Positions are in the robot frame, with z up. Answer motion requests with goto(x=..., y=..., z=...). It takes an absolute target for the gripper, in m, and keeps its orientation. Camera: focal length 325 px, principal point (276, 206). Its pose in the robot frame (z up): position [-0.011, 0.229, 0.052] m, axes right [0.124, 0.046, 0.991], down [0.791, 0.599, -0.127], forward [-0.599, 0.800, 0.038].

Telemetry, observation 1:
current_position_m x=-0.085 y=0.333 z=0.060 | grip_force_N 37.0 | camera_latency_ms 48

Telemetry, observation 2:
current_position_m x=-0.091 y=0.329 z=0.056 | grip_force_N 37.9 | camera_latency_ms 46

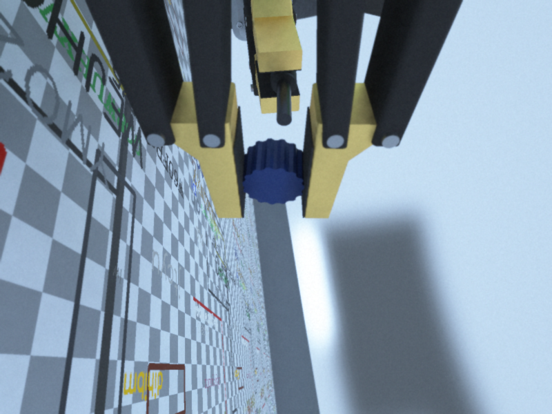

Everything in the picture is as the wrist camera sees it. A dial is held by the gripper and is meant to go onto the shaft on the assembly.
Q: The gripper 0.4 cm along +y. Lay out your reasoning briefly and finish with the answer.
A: Now at x=-0.091 y=0.329 z=0.056
Move by x=0.000 y=0.004 z=0.000
x: -0.091 + 0.000 = -0.091
y: 0.329 + 0.004 = 0.333
z: 0.056 + 0.000 = 0.056
=> goto(x=-0.091, y=0.333, z=0.056)
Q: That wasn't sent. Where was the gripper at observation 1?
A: x=-0.085 y=0.333 z=0.060
